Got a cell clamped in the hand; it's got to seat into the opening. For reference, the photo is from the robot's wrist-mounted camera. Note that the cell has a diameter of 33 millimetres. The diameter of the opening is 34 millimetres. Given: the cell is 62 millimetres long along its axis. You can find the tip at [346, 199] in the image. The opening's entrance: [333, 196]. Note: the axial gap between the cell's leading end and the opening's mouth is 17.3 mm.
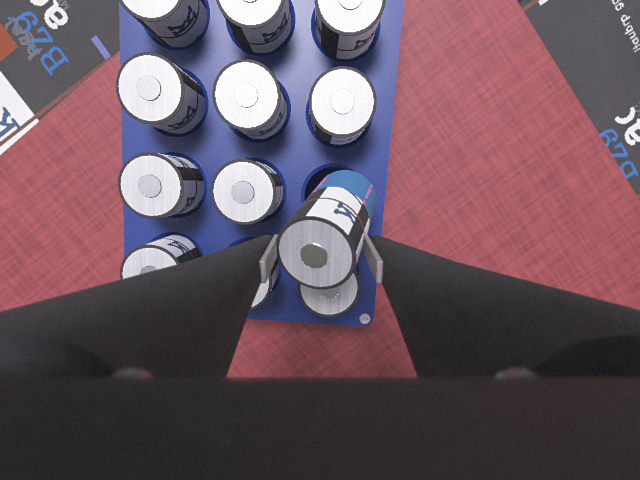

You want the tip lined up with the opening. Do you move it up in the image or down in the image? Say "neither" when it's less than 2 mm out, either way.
neither
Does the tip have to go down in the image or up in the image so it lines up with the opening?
up
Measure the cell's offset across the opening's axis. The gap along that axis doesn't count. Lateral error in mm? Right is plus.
6.2 mm
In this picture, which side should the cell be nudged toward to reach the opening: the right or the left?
It should be nudged toward the left.
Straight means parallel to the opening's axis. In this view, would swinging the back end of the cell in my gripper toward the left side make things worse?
Yes
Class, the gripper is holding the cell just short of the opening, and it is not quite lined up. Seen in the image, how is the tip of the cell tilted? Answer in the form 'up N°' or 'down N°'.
up 17.9°
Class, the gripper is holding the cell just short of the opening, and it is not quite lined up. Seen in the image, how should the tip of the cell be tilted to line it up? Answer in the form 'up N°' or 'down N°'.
down 17.9°
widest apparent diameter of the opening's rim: 59 px
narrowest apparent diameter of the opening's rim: 58 px
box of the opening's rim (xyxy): [304, 166, 362, 225]
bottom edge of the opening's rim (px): [333, 225]
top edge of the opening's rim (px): [333, 166]
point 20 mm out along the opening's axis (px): [334, 197]
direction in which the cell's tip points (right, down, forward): [0.26, -0.45, 0.85]
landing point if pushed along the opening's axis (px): [344, 198]
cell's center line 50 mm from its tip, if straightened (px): [355, 206]
